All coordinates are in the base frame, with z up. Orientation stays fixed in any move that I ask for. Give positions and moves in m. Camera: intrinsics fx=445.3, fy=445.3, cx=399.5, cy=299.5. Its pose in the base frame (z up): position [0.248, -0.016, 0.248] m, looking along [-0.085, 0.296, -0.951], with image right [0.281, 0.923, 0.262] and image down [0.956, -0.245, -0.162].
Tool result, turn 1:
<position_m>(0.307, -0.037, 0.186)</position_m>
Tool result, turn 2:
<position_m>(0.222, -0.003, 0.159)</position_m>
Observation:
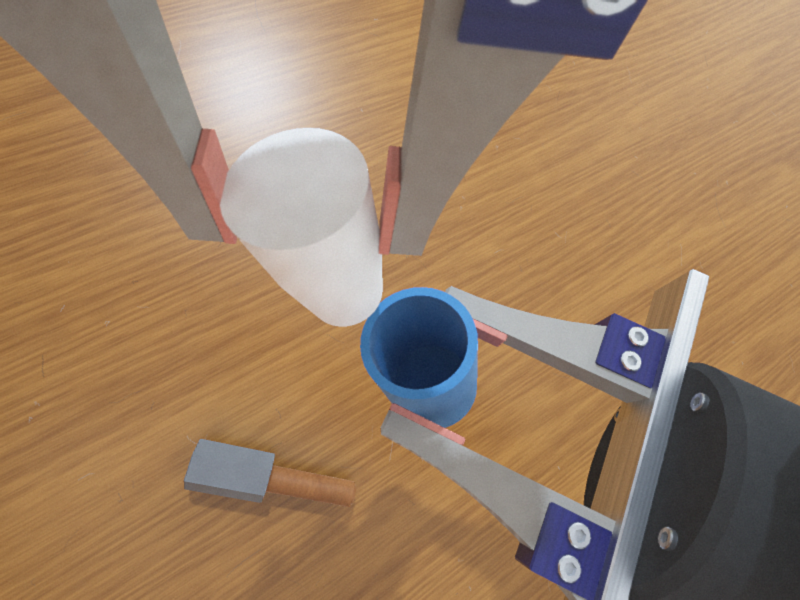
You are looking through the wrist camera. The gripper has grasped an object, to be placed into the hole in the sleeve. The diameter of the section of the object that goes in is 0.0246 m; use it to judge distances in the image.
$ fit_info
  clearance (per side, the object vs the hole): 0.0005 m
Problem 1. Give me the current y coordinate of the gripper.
-0.003 m
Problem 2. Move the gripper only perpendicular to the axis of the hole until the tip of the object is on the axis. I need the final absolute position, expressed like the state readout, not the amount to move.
(0.236, 0.009, 0.169)
